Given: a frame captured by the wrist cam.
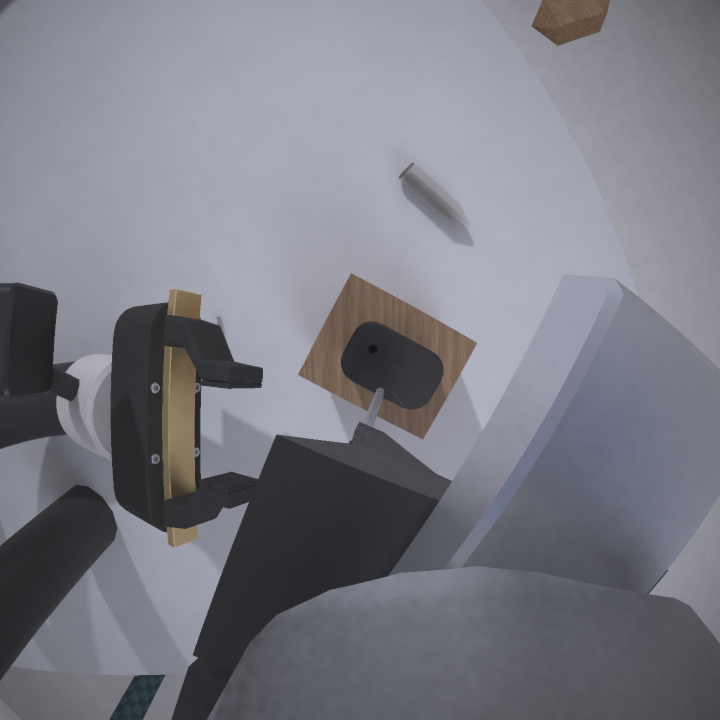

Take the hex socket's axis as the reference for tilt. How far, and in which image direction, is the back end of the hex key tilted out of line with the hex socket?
8° to the left

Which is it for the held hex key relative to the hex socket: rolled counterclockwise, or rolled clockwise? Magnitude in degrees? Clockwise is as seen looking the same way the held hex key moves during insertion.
Hard to tell from this view: probably between 11° clockwise and 18° counterclockwise. I'd look again from closer, or from another side.

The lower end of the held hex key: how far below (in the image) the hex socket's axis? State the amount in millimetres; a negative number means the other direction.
15.9

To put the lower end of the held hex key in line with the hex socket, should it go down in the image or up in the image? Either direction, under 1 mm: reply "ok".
up

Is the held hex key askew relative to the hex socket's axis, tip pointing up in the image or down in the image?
up

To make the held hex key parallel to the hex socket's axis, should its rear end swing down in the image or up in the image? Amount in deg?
3° up
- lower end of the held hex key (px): [380, 391]
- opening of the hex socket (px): [372, 349]
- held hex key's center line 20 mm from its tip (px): [375, 406]
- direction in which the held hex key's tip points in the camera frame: [0.13, -0.20, 0.97]
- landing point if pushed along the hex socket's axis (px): [380, 389]
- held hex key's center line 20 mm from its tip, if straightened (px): [383, 402]
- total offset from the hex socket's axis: 16.2 mm
